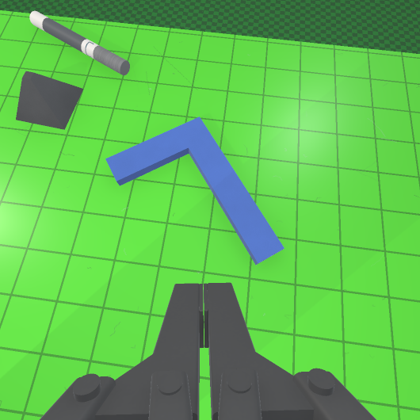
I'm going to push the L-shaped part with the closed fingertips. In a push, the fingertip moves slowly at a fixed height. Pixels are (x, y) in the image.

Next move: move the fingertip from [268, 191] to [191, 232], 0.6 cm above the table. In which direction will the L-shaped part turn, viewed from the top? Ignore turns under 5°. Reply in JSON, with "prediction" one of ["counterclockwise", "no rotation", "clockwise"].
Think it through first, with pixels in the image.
In the image, it goes mostly left.
The center of mass is at [199, 175].
The push's line passes below the center of mass.
Pushing left, below the center of mass, turns it clockwise.
Answer: {"prediction": "clockwise"}
